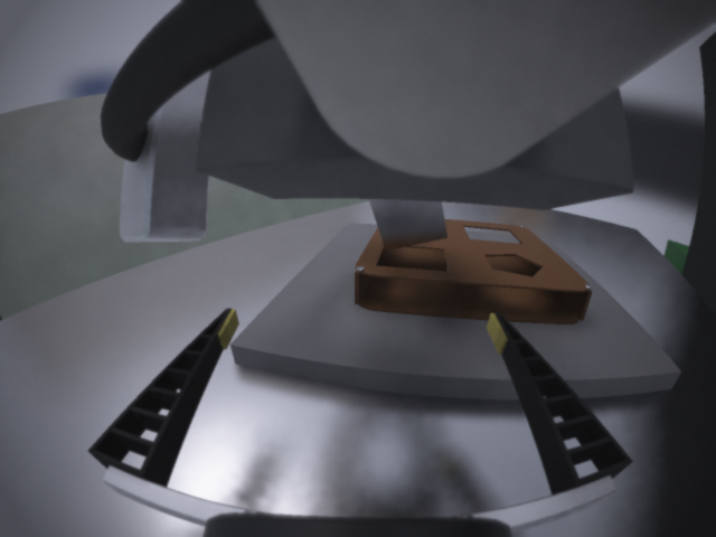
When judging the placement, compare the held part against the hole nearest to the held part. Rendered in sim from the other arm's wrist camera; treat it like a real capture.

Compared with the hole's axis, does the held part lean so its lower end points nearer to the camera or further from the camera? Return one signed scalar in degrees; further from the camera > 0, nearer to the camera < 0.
20
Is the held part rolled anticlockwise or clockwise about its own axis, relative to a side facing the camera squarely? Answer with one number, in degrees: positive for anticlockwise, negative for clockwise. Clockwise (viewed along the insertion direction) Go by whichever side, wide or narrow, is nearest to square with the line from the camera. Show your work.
Across its lower end, its midline runs from (386, 234) to (441, 222)
Square to the camera, that would run from (386, 234) to (441, 221)
So it's rolled about 2° clockwise
Final answer: -2
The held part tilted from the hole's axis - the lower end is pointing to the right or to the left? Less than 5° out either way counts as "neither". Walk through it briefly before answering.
Lower end at (413, 228)
20 mm back along its center line: (407, 203)
If it were straight, that would be at (415, 199)
The difference has a component of 7.4 px to the left
At about 1.5 px/mm, that's 7.4 / 1.5 = 4.9 mm
Its top leans asin(4.9 / 20) = 14° that way, so its lower end points to the right
Final answer: right
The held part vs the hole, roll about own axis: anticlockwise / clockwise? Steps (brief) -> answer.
Across its lower end, its midline runs from (386, 234) to (441, 222)
Matched to the hole, that would run from (386, 232) to (441, 223)
So it's rolled about 6° anticlockwise
Final answer: anticlockwise
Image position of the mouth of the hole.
(413, 255)
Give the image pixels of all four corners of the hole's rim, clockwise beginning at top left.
(384, 243), (443, 247), (447, 270), (376, 264)
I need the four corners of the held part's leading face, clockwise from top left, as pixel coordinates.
(385, 219), (436, 208), (446, 238), (386, 250)
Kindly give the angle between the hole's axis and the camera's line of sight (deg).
71
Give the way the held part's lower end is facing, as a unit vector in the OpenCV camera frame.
[0.30, 0.74, 0.60]
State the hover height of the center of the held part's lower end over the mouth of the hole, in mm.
20.4
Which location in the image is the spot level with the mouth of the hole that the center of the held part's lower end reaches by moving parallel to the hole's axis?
(412, 255)
